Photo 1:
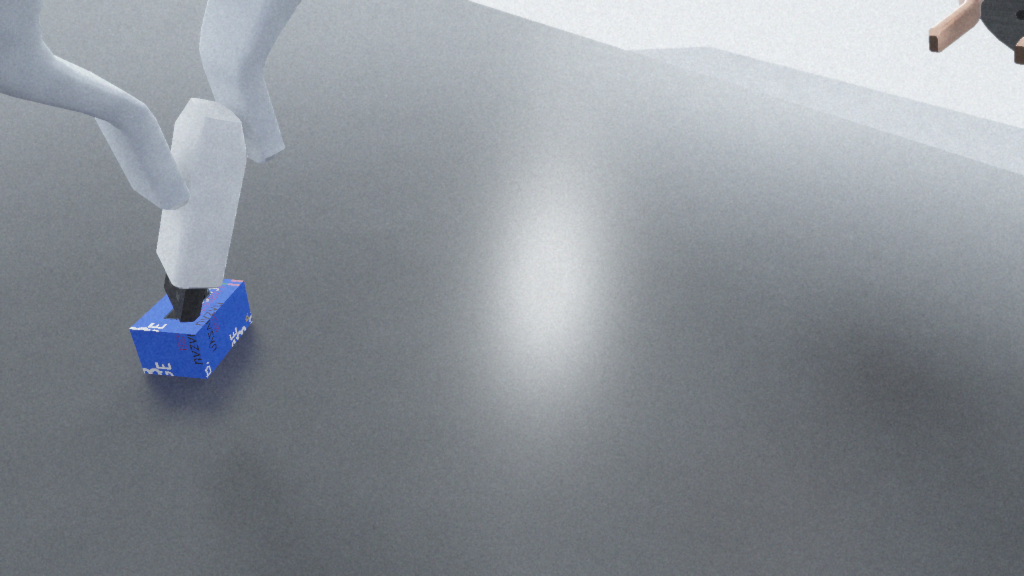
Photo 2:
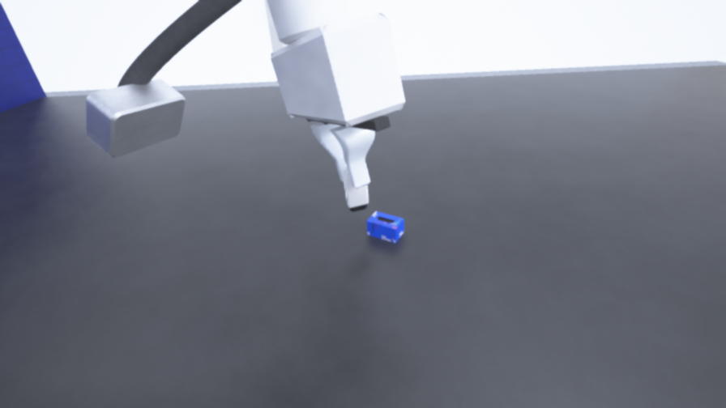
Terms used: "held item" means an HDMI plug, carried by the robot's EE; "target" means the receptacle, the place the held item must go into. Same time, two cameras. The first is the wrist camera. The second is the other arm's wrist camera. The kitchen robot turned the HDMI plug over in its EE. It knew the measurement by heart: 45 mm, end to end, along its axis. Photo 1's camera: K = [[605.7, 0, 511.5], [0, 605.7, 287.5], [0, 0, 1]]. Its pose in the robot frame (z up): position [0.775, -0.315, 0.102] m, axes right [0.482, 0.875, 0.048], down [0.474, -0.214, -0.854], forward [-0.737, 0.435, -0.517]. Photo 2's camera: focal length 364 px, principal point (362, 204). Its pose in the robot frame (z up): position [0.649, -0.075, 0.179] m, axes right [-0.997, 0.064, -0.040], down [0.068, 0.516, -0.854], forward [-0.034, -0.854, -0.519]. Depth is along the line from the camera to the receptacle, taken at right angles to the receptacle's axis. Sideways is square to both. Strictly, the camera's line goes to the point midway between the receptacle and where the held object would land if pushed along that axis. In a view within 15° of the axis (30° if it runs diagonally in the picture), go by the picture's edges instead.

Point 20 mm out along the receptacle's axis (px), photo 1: (171, 233)
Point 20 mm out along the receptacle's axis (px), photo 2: (385, 198)
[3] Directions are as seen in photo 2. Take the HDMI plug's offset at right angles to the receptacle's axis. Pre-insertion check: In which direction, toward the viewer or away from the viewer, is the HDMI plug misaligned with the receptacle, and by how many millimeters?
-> Toward the viewer, 0.7 mm
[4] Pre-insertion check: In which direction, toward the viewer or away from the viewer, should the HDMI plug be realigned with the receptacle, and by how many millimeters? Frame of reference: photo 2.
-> Away from the viewer, 0.7 mm
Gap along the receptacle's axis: 12.1 mm
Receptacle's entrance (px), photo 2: (385, 219)
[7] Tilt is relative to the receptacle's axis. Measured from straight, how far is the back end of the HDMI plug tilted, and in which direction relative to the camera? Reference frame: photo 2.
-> 19.0°, toward the camera
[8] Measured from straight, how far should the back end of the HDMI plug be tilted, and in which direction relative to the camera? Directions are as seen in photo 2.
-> 19.0°, away from the camera
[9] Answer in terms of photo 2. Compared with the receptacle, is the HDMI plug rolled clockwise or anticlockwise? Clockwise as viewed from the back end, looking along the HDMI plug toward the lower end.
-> Anticlockwise
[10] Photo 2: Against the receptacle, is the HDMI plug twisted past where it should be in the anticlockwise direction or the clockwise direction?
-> anticlockwise
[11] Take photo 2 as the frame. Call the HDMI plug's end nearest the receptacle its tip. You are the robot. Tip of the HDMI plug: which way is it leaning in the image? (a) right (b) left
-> a
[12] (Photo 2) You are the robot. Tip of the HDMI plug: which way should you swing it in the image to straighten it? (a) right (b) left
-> b
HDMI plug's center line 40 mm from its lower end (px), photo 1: (211, 133)
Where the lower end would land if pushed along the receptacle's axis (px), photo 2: (359, 221)
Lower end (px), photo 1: (182, 304)
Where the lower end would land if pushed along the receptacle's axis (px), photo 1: (194, 348)
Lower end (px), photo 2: (358, 208)
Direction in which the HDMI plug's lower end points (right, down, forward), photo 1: [-0.36, 0.85, 0.39]
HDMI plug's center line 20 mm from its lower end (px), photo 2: (356, 192)
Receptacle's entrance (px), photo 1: (190, 303)
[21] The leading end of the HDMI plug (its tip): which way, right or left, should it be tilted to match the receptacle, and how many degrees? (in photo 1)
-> Right, 18.6°
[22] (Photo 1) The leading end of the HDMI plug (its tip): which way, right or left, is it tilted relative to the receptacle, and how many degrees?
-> Left, 18.6°
